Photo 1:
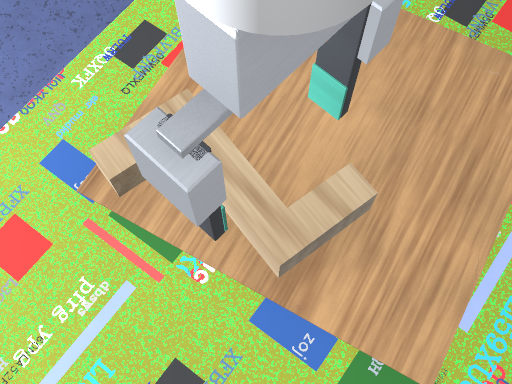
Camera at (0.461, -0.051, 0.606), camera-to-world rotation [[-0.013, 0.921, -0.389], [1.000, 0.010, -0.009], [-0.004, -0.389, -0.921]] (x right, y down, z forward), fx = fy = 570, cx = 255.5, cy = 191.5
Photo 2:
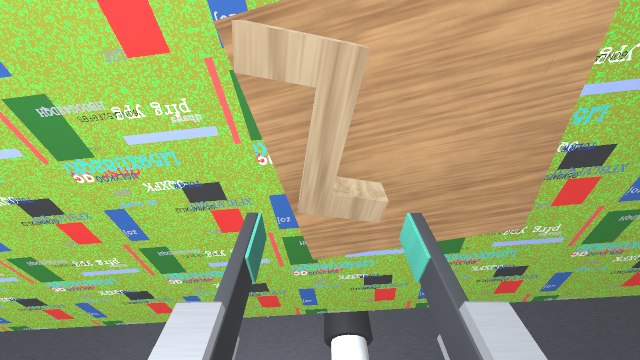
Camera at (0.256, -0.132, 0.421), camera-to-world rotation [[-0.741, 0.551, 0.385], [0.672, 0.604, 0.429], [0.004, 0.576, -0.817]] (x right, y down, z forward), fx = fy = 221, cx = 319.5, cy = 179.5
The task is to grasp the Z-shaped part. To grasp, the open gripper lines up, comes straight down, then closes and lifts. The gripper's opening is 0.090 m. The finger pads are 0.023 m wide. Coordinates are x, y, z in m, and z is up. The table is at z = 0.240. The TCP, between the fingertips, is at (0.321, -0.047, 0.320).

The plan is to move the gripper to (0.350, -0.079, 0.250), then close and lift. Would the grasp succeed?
No

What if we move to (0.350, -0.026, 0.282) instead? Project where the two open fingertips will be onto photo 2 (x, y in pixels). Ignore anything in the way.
(270, 221) and (372, 221)

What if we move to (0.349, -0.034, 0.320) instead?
(252, 252) and (376, 252)
